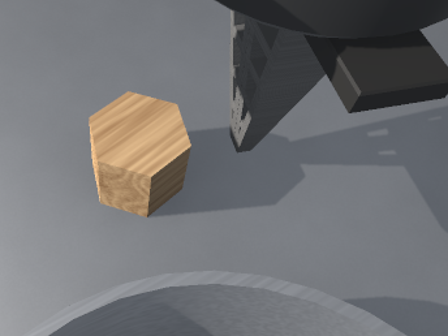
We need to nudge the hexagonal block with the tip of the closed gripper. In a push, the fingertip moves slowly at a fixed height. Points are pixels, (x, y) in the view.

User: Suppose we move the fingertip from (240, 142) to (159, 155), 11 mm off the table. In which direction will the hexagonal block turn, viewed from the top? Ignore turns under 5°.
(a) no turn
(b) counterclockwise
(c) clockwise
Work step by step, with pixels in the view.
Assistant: In the view, it goes mostly left.
The center of mass is at (137, 155). Projected to the push's height, it's at (137, 160).
The push's line passes through the center of mass.
Pushing left, through the center of mass, slides it with almost no turn.
Answer: a
